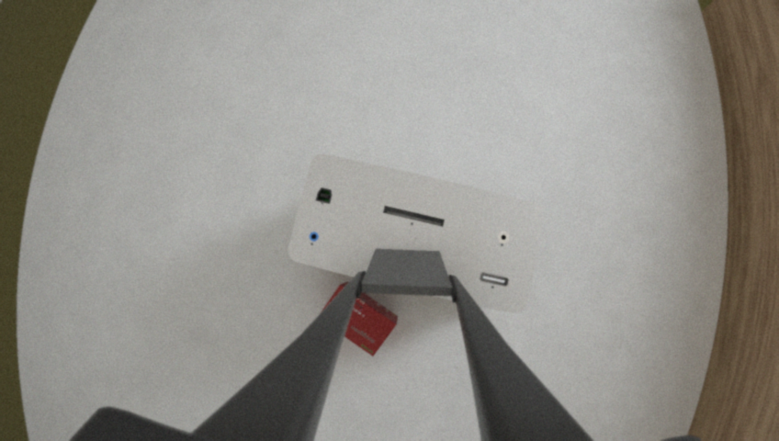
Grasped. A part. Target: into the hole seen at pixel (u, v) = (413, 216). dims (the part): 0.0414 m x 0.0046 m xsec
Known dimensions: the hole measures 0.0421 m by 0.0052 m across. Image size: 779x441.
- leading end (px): [407, 253]
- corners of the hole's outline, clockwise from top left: [384, 205], [444, 219], [443, 226], [382, 212]
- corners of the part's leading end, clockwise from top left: [375, 248], [439, 250], [439, 257], [375, 255]
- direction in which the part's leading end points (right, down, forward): [0.05, -0.14, 0.99]
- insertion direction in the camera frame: [0.05, 0.11, 0.99]

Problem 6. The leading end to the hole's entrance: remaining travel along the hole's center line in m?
Hard to tell when looking along the axis: probably 0.0060 to 0.0310 m. A side view would settle it.
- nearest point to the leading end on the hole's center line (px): [414, 214]
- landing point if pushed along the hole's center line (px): [407, 253]

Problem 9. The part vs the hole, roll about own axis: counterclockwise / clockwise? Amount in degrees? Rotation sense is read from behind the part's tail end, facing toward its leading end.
11.0° counterclockwise

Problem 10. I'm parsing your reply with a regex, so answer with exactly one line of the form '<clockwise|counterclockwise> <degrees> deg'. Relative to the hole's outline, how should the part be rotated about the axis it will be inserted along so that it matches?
clockwise 11.0 deg

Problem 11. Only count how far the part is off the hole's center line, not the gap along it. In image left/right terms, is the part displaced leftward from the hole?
Yes

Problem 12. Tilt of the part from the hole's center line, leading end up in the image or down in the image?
up

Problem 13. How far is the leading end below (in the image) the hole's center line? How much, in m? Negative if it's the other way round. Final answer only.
0.0252

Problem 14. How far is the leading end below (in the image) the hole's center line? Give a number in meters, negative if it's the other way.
0.0252
